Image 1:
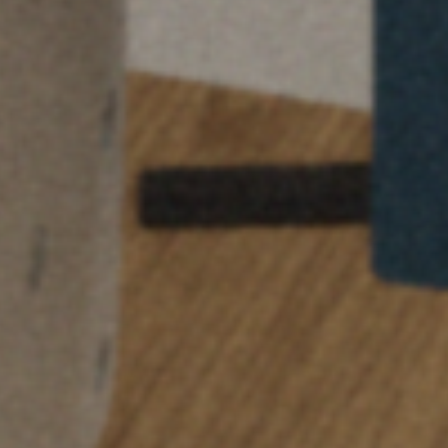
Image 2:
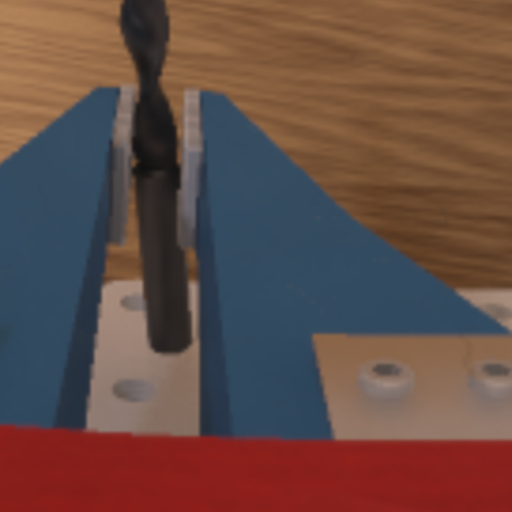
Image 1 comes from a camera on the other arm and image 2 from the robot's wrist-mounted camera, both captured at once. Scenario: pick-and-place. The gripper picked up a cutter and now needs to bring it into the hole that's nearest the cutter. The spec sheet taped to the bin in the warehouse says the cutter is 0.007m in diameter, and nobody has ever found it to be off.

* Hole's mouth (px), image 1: (109, 120)
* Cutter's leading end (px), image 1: (138, 199)
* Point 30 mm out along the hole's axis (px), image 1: (381, 153)
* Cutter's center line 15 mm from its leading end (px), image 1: (276, 196)
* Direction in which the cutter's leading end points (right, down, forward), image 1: [-0.98, 0.00, 0.19]
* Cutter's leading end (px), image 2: (170, 345)
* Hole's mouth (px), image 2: (134, 390)
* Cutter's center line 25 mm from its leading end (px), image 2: (158, 202)
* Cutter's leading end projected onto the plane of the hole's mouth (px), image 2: (169, 372)
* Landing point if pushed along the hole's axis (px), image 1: (97, 194)
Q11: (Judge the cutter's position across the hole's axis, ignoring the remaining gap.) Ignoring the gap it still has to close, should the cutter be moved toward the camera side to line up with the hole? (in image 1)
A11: No
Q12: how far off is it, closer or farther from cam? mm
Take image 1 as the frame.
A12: closer, 2 mm
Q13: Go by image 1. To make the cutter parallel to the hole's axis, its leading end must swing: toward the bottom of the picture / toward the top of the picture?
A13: Up
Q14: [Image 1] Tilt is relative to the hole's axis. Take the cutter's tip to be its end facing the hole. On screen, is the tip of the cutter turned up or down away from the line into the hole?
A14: down
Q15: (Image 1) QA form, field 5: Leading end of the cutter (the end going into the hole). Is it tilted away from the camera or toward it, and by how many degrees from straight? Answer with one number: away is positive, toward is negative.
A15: -3°
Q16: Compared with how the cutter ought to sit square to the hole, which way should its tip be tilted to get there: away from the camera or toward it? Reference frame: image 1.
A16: Away from the camera
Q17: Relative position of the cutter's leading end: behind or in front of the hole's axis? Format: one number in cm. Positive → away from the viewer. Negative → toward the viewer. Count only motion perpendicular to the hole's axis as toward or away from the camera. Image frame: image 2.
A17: 0.6
